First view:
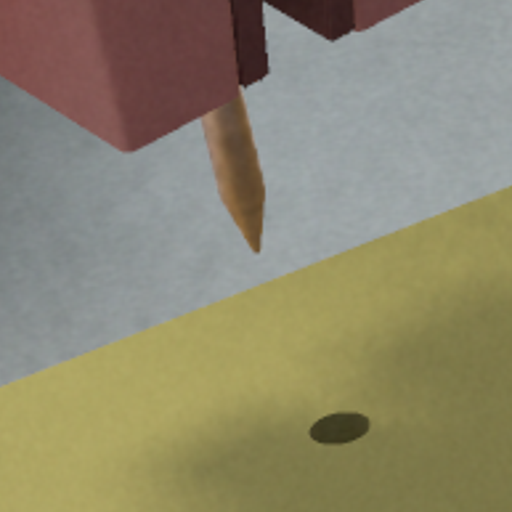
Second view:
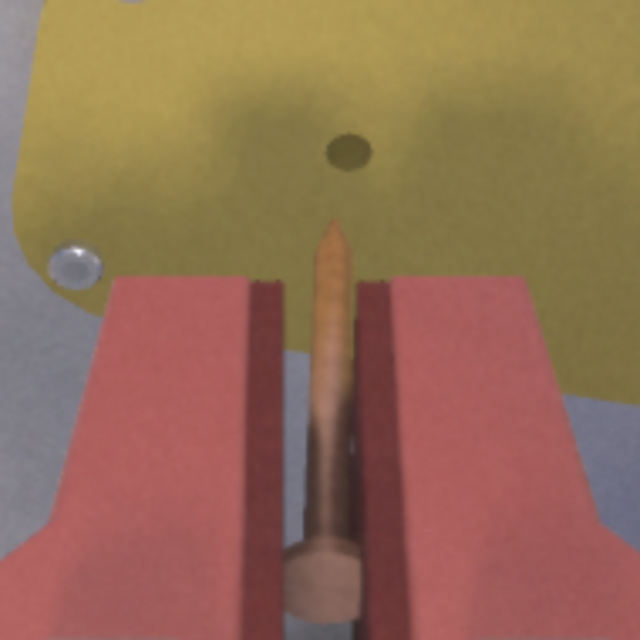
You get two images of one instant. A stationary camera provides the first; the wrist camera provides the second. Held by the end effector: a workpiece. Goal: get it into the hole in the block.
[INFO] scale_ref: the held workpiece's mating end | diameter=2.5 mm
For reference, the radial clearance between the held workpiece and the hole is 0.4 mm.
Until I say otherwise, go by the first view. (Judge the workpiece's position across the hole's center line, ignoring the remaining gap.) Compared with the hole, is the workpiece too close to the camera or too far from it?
Too far
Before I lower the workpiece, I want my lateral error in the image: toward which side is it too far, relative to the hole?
The left.
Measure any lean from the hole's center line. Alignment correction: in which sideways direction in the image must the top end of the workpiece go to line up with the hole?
Right
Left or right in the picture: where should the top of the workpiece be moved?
Right
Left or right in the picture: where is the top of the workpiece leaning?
Left
